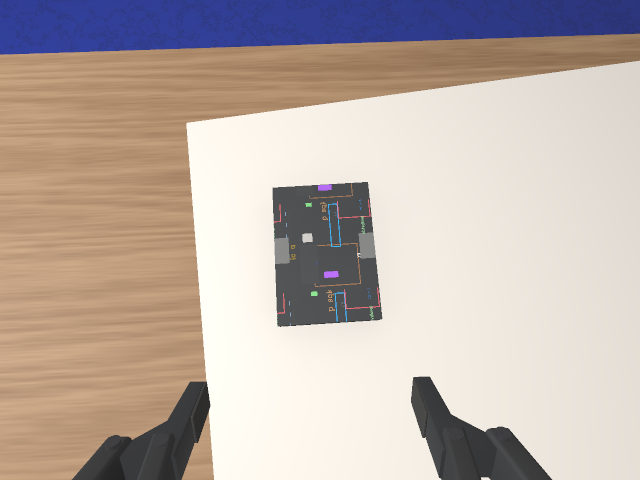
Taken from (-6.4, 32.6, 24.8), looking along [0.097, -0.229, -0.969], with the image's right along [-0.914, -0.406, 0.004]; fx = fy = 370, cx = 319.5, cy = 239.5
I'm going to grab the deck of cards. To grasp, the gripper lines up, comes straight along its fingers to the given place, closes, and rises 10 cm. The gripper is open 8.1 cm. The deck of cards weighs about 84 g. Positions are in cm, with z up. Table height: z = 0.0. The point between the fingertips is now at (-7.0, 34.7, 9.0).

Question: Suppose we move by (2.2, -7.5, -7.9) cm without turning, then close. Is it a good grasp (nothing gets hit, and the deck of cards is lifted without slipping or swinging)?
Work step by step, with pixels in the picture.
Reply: Open fingertips: (267, 248) and (390, 246)
Their height above the table: 1.1 cm
Way in: clear.
The fingers overlap it by 1.3 cm from their tips.
Width at the pads: 6.4 cm
Once gripped, the pads press on it head-on.
Weight: about 84 g
Center of mass: (324, 253)
The pads can hold that.
Answer: Yes

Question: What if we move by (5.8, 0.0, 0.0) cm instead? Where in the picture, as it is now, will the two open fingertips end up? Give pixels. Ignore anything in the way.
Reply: (84, 334) and (280, 330)

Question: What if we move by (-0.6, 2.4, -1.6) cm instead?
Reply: (205, 448) and (395, 443)

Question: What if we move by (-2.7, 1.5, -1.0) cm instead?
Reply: (256, 454) and (453, 450)
